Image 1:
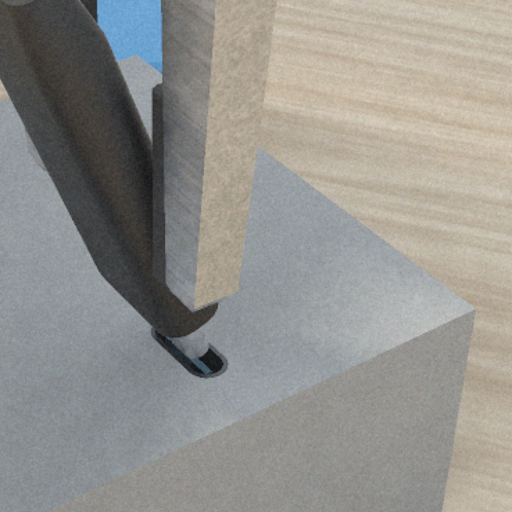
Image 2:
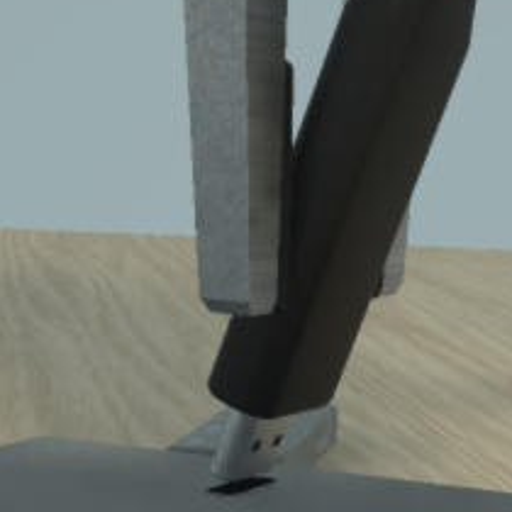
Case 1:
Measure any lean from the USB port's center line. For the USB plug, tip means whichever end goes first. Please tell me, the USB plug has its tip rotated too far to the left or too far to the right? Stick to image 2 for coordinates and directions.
Too far to the left.
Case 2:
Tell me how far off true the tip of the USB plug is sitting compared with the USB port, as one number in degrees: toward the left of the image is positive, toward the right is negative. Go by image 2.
18°
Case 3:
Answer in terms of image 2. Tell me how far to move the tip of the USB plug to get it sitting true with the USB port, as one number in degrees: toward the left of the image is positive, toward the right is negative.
-18°
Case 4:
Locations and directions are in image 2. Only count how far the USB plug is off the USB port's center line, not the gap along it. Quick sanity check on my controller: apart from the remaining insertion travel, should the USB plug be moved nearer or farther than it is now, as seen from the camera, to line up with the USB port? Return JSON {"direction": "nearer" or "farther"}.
{"direction": "farther"}
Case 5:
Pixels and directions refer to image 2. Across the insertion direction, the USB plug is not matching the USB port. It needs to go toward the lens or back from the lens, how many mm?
Back from the lens, 1 mm.
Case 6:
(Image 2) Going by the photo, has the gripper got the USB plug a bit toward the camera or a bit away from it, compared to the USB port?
A bit toward the camera, 1 mm.
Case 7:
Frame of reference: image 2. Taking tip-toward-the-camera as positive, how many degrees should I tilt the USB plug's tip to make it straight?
10 degrees
